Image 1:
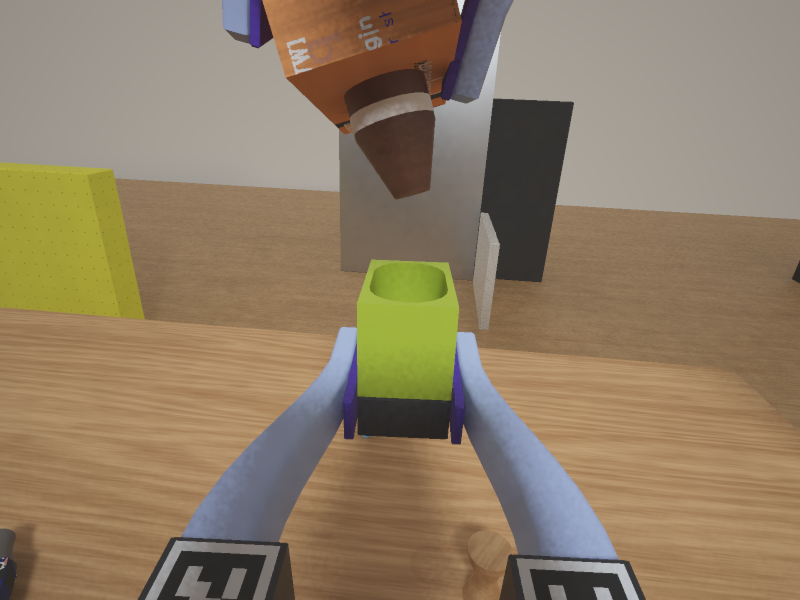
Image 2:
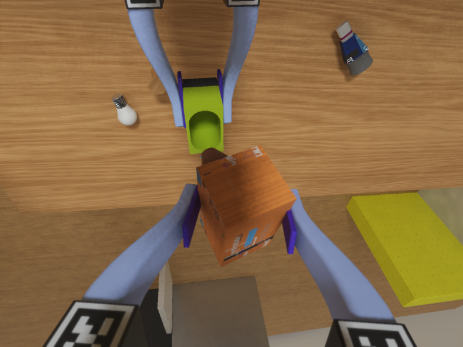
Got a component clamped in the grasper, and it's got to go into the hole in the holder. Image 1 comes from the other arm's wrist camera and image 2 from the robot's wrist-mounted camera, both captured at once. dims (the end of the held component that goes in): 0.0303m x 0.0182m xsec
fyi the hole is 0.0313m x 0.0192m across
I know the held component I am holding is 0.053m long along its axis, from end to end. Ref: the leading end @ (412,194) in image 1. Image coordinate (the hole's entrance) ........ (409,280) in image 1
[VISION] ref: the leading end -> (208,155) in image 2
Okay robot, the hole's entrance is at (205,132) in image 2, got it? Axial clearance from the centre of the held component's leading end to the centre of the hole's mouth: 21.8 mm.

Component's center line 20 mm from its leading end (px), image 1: (390,109)
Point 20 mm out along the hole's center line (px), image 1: (412,201)
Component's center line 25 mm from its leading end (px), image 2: (227,191)
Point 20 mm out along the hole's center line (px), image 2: (208,153)
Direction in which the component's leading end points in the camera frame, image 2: [-0.44, -0.77, 0.46]
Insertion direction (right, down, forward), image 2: [-0.15, -0.73, 0.67]
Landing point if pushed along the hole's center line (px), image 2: (205,132)
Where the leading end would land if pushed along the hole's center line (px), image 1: (409,280)
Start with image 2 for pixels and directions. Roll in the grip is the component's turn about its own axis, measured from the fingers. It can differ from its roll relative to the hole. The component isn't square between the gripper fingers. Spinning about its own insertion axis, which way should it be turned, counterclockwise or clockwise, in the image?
counterclockwise
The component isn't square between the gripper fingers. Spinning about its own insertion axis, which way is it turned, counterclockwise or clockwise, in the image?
clockwise
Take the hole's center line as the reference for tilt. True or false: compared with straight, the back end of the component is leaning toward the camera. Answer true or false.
false
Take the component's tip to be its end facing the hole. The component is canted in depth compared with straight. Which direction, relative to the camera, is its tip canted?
Toward the camera
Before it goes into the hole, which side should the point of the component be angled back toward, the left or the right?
It should be angled back toward the right.
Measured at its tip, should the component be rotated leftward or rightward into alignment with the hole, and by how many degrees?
Rightward, 17°
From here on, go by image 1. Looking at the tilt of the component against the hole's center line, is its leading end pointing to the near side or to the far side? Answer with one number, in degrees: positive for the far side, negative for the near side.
-10
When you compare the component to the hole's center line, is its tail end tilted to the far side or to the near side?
Far side
